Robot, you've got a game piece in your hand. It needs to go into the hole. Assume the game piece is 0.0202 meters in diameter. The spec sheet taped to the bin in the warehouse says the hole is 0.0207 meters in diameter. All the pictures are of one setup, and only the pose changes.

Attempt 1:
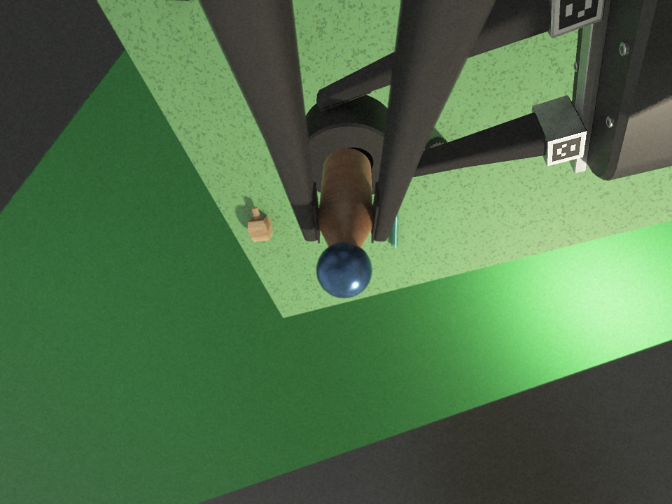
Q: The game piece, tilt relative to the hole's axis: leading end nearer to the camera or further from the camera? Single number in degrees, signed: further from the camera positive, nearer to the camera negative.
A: 9

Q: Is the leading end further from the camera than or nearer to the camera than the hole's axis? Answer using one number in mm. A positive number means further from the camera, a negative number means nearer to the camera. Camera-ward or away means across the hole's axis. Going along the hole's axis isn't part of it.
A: -20.9

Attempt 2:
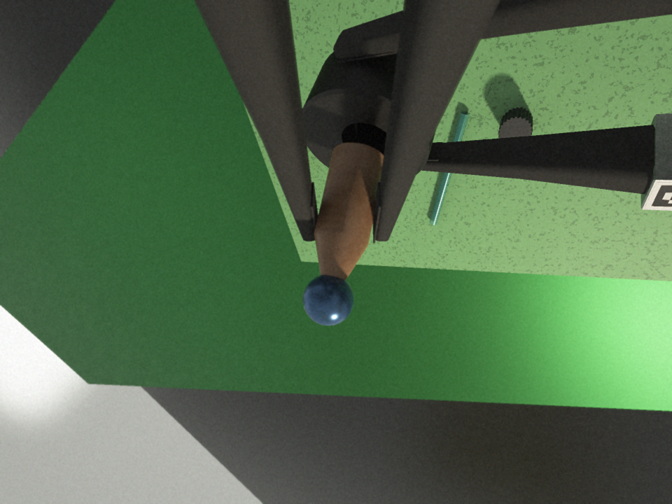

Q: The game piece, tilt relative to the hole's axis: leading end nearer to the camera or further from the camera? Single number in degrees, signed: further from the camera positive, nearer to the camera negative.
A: -10

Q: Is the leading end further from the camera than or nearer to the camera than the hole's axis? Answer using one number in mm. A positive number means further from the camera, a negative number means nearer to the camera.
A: 2.1
